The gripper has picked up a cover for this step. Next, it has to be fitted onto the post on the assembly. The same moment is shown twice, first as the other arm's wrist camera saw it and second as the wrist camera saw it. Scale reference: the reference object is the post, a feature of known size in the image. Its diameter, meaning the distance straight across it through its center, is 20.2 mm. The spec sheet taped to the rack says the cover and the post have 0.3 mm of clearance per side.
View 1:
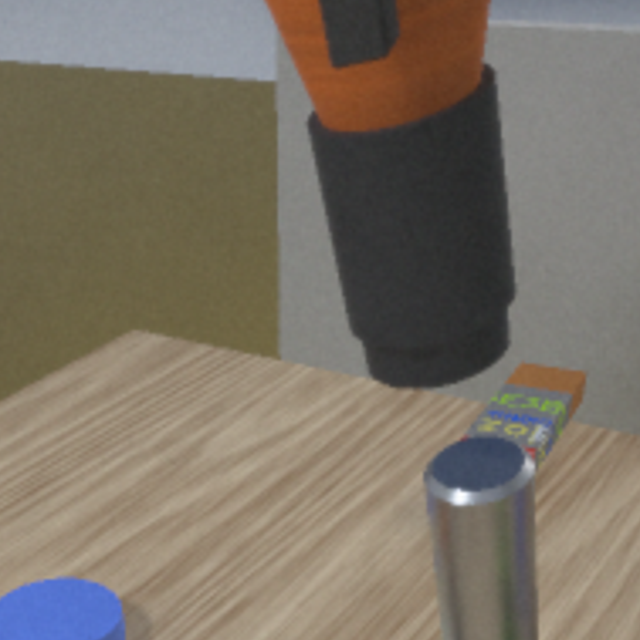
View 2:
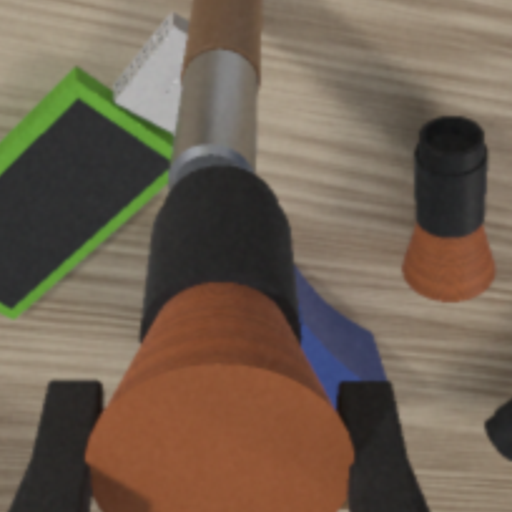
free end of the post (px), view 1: (477,463)
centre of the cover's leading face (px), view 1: (437,352)
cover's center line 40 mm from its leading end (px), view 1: (400,105)
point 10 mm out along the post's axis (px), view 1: (474,416)
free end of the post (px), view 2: (211,186)
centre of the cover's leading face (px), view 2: (221,217)
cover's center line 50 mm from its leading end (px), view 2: (220,372)
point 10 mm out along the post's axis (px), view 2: (209,211)
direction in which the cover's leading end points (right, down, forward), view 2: [-0.01, -0.51, 0.86]
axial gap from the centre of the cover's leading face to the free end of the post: 21.2 mm
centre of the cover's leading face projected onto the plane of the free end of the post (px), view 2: (225,164)
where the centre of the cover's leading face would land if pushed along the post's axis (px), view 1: (447,454)
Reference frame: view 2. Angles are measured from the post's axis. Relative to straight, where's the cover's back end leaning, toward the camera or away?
It's leaning toward the camera.
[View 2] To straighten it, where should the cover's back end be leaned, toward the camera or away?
It should be leaned away from the camera.
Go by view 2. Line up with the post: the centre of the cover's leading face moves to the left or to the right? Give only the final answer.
left
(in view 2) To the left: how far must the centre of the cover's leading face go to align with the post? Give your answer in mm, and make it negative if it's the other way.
2.7
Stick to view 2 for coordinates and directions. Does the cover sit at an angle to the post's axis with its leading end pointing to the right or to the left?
left
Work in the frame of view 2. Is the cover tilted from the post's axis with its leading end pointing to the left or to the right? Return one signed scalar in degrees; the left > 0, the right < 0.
2
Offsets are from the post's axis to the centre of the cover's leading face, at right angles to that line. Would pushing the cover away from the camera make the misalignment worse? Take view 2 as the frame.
No
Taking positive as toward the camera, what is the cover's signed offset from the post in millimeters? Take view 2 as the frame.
+6.1 mm
